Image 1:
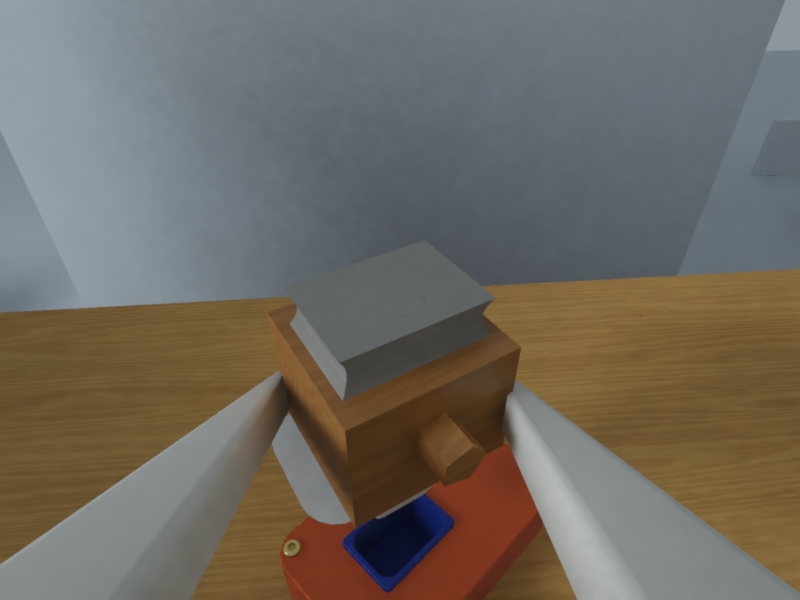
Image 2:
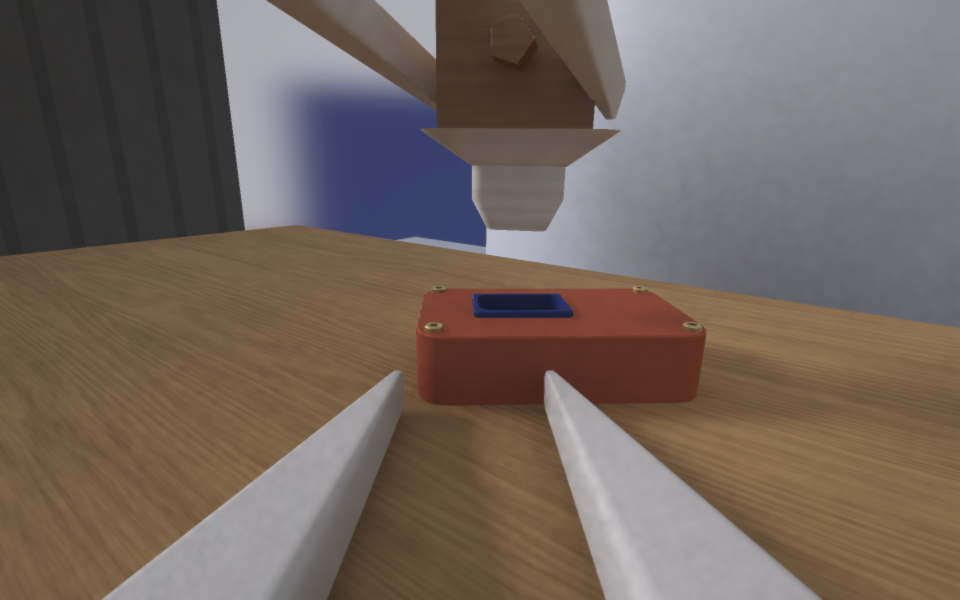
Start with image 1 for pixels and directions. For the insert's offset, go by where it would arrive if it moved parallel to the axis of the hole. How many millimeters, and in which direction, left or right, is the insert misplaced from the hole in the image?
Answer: 1.9 mm, left
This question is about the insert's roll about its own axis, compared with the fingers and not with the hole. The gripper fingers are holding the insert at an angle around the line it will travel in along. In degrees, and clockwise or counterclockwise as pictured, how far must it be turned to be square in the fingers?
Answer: 31 degrees, clockwise
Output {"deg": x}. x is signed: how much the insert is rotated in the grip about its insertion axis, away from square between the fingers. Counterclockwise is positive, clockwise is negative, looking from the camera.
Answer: {"deg": 31}
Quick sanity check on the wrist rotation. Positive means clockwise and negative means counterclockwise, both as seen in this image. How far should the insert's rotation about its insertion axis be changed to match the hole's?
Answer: -13°
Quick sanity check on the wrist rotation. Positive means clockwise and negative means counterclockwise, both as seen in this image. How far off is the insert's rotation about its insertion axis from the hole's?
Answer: 13°
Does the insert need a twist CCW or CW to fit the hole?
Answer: It needs a 13° twist CCW.
